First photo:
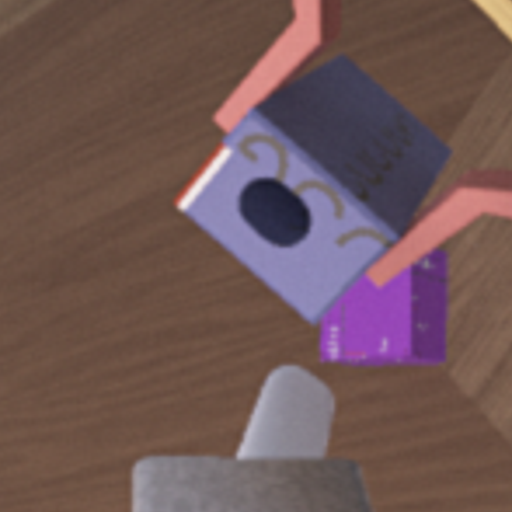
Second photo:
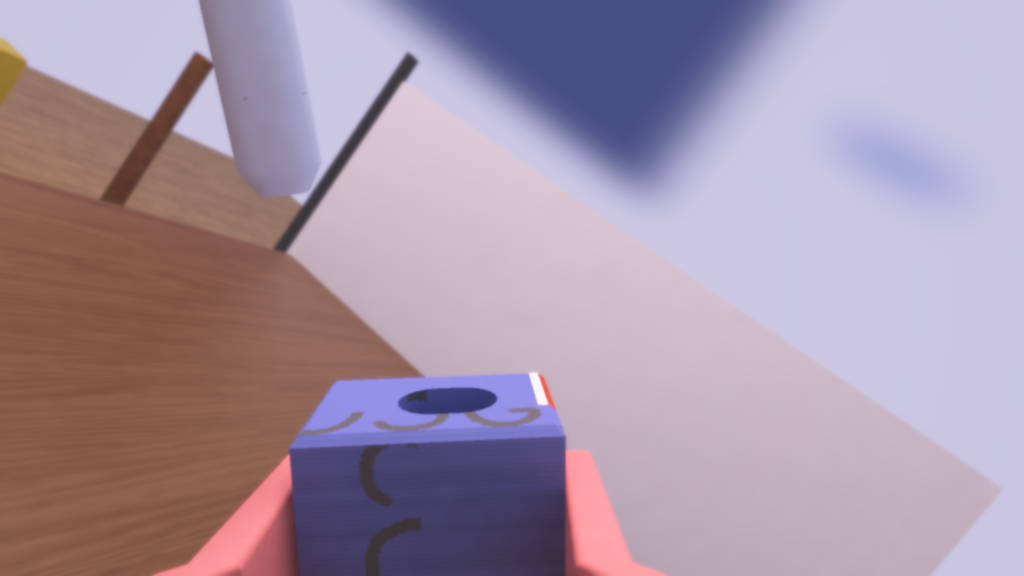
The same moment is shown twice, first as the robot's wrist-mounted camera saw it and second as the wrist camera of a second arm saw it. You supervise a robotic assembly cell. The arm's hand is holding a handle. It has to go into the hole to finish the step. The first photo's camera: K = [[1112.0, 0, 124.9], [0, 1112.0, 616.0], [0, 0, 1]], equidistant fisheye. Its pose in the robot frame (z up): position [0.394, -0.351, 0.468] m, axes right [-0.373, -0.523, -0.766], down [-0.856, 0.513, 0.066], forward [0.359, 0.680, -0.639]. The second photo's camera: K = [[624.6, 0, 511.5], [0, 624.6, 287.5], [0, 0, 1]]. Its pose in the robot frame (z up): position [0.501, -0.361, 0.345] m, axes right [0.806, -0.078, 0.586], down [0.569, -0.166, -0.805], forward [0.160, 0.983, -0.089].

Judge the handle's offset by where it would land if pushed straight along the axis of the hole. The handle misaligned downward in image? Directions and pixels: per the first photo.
Yes
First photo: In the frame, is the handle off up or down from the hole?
down
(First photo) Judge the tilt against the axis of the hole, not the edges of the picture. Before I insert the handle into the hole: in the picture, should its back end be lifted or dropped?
Dropped
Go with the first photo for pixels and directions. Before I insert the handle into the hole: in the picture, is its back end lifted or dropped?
Lifted
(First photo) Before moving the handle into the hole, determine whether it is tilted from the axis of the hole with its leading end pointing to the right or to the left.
left
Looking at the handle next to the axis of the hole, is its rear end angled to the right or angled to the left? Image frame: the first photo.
right
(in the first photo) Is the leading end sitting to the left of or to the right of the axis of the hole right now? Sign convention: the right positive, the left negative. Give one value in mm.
15
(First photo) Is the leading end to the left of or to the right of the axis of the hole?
right
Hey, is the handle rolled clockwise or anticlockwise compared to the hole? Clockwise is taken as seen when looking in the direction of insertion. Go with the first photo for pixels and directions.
anticlockwise
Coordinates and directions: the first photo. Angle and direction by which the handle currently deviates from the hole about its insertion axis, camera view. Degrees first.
4° counterclockwise
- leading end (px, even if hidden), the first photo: [302, 388]
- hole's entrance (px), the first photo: [274, 212]
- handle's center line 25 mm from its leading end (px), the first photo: [284, 449]
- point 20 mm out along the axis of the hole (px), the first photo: [242, 242]
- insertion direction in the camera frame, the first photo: [0.38, -0.57, 0.73]
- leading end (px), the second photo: [285, 193]
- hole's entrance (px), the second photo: [447, 400]
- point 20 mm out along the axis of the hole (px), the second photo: [442, 268]
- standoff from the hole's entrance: 31 mm
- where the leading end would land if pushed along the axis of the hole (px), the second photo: [301, 389]
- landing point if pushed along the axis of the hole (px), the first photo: [343, 323]
